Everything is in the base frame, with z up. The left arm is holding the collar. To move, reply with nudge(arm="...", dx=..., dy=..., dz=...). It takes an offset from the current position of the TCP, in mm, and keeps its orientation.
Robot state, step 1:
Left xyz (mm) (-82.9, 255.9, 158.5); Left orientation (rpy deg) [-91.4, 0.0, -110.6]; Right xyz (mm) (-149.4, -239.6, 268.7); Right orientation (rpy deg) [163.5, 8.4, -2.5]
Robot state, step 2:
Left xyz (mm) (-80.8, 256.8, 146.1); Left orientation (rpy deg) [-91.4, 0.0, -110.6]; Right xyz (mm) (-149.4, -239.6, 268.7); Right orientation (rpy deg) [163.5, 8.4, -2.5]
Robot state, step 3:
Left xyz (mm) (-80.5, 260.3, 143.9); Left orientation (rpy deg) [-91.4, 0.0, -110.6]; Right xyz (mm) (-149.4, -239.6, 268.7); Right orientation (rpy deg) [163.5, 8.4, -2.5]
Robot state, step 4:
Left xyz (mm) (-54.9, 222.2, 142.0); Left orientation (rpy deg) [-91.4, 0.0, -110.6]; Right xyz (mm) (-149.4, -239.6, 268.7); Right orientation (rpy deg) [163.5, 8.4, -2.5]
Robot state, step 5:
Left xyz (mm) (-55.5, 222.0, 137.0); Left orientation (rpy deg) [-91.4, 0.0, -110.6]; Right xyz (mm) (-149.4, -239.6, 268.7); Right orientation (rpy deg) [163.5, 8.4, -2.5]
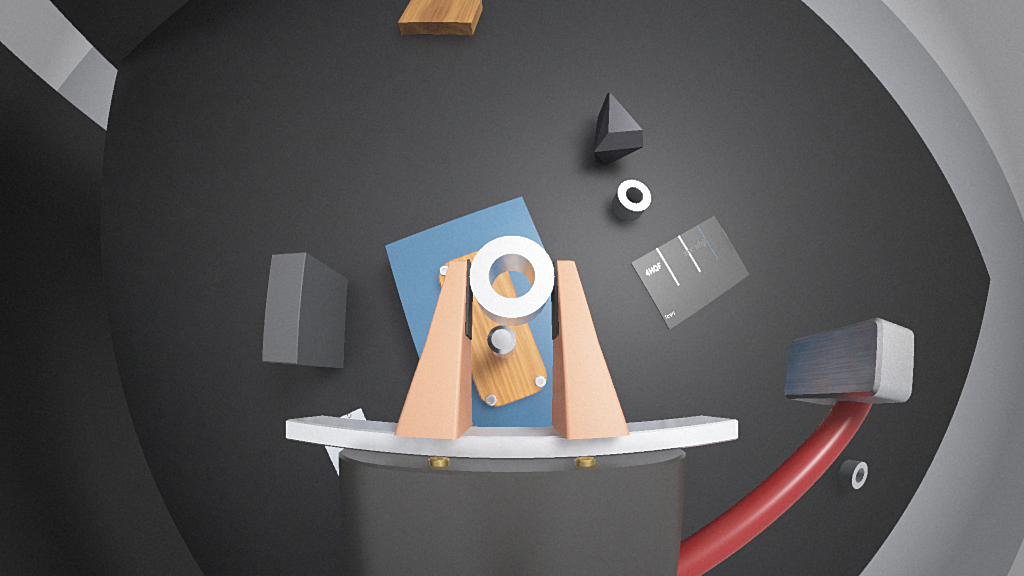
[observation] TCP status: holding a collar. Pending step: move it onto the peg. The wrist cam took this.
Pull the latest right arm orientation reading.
[163.5, 8.4, -2.5]
